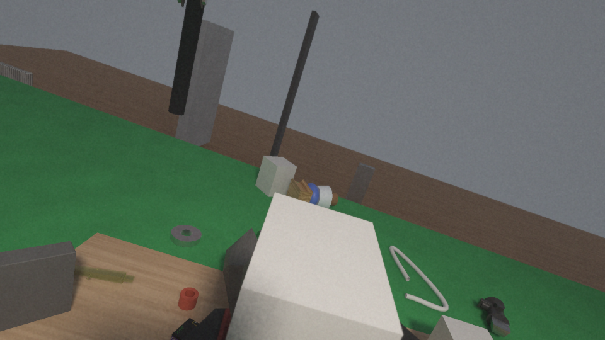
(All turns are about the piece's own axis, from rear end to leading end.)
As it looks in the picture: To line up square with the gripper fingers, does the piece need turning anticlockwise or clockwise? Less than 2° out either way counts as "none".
Anticlockwise

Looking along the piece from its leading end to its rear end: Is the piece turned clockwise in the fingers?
No

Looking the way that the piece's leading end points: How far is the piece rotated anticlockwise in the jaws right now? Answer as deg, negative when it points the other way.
-17

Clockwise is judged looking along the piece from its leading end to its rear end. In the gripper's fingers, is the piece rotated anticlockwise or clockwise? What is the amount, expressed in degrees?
17° anticlockwise
